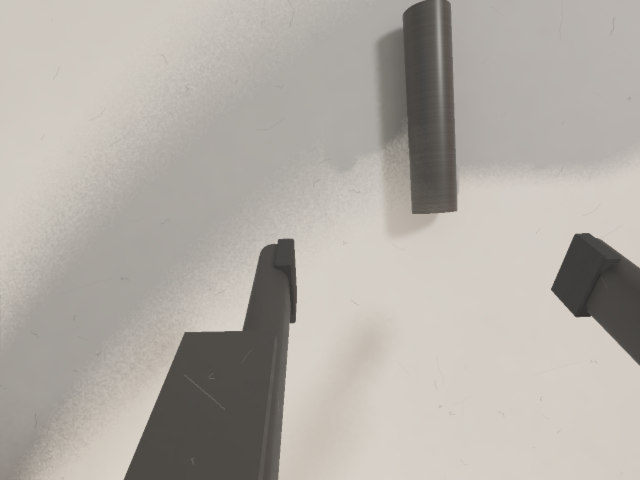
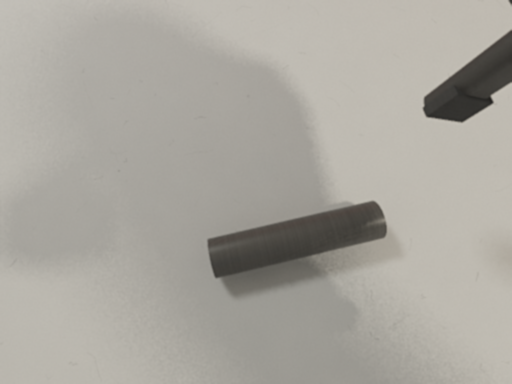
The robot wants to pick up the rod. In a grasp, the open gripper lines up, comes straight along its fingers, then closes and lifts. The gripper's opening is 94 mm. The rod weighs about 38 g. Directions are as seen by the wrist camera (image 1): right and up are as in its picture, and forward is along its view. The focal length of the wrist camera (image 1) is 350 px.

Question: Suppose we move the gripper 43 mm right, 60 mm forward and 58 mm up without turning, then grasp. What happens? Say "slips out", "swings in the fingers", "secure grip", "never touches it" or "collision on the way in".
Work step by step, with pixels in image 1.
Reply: Open fingertips: (386, 146) and (564, 144)
Their height above the table: 11 mm
Way in: clear.
The fingers overlap it by 19 mm from their tips.
Width at the pads: 28 mm
Once gripped, the pads press on it about 10° from head-on.
Weight: about 38 g
Center of mass: (430, 115)
The pads can hold that.
Answer: secure grip
